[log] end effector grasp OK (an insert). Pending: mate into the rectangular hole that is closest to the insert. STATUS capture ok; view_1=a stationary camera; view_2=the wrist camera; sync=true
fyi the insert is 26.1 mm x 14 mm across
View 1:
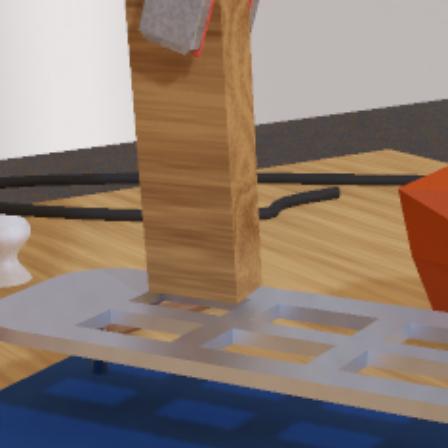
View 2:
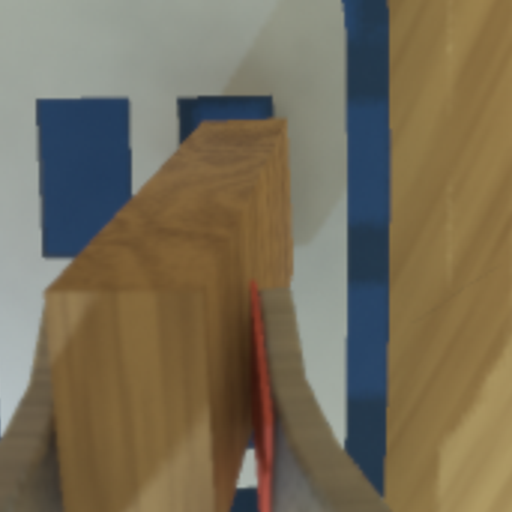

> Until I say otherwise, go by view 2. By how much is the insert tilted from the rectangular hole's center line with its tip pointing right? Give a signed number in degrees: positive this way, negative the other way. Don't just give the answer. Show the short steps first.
Tip at [248, 196]
50 mm back along its center line: [204, 287]
If it were straight, that would be at [242, 286]
The difference has a component of 38.3 px left
At about 8.11 px/mm, that's 38.3 / 8.11 = 4.7 mm
Its back end leans asin(4.7 / 50) = 5° that way, so its tip points right
Answer: +5
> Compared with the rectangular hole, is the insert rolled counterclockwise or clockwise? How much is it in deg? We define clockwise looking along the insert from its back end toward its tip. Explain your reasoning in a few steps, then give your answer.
Across its tip, its midline runs from [207, 197] to [290, 195]
Matched to the rectangular hole, that would run from [207, 196] to [290, 196]
So it's rolled about 2° counterclockwise
Answer: Counterclockwise, 2 deg
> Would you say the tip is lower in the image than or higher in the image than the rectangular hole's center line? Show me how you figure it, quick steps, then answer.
Tip at [248, 196], rectangular hole at [226, 178]
Gap along the axis ≈ 2.6 mm
Pushed straight in, it lands at [249, 193]
Its miss has a component of 14.6 px down in the image
Scale that way ≈ 5.76 px/mm
Offset = 14.6 / 5.76 = 2.5 mm
Answer: Lower
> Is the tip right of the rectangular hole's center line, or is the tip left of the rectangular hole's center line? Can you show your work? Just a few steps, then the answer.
Tip at [248, 196], rectangular hole at [226, 178]
Gap along the axis ≈ 2.6 mm
Pushed straight in, it lands at [249, 193]
Its miss has a component of 22.7 px right
Scale that way ≈ 5.94 px/mm
Offset = 22.7 / 5.94 = 3.8 mm
Answer: Right
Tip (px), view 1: [205, 288]
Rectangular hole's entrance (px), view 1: [189, 300]
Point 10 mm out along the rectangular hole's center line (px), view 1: [188, 263]
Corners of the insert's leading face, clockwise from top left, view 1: [148, 291], [175, 274], [262, 285], [237, 304]
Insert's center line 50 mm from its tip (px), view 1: [192, 97]
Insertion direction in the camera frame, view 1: [0.03, 0.92, 0.38]
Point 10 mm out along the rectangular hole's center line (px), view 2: [224, 191]
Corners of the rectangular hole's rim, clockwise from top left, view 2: [176, 96], [273, 95], [275, 258], [181, 259]
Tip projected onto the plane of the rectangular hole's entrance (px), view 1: [205, 298]
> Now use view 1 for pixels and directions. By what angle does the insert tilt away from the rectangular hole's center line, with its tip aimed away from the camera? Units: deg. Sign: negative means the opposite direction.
+5
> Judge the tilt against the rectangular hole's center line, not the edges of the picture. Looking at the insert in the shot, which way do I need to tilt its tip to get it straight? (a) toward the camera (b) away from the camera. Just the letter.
a
